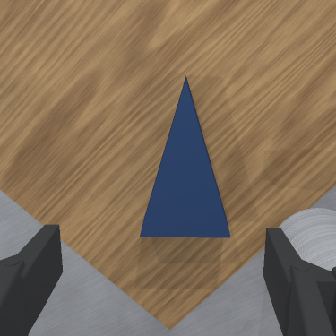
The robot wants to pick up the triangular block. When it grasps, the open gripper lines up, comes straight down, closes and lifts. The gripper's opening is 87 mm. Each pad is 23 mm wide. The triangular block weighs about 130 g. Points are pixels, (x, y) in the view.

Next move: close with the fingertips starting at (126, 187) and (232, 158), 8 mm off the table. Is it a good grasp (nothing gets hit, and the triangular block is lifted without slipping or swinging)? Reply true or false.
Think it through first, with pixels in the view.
Way in: clear.
The fingers overlap it by 28 mm from their tips.
Width at the pads: 52 mm
Once gripped, the pads press on it about 15° from head-on.
Weight: about 130 g
Center of mass: (185, 180), 4 mm horizontally from the middle of where it's gripped
The pads can hold that.
Answer: true
